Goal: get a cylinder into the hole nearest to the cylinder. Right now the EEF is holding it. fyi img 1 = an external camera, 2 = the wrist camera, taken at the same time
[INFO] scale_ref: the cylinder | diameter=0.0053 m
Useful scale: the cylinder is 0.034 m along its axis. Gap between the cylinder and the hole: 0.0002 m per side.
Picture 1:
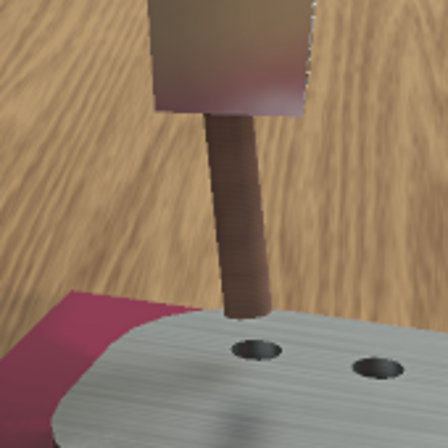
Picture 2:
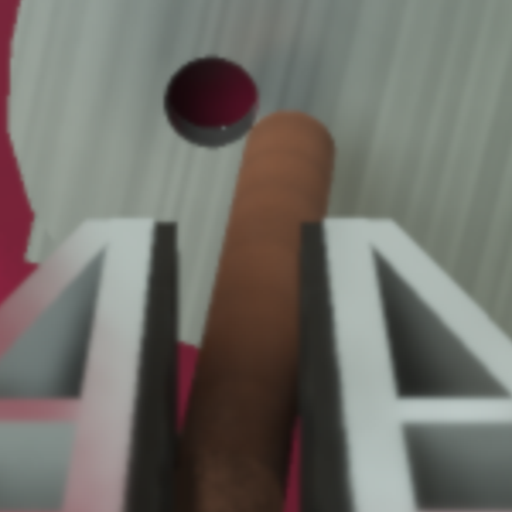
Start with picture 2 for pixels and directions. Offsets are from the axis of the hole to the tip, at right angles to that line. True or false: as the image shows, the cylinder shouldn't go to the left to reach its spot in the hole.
False
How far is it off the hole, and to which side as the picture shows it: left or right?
4.6 mm to the right
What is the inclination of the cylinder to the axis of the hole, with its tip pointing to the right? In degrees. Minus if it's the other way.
6
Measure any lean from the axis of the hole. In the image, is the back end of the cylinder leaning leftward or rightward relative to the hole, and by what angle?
Leftward, 6°
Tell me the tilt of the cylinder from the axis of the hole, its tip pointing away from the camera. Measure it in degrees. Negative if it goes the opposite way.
-8
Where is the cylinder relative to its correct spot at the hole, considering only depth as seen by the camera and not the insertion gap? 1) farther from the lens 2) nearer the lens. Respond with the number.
1
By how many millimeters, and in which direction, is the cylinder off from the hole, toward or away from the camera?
0.9 mm away from the camera
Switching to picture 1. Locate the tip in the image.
(248, 312)
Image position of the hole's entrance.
(256, 350)
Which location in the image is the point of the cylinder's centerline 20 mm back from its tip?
(230, 134)
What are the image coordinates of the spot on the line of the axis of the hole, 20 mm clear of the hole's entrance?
(263, 183)
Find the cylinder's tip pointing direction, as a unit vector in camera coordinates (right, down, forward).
[0.13, 0.95, 0.29]
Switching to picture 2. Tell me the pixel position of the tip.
(290, 151)
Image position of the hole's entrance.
(211, 102)
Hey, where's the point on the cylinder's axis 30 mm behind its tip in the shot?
(234, 452)
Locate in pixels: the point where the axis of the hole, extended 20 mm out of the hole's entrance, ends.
(207, 222)
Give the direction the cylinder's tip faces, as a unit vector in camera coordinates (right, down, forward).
[0.11, -0.35, 0.93]
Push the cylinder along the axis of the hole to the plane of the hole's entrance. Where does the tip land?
(287, 115)
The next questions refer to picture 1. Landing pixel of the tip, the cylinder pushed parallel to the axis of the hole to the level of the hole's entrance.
(246, 366)
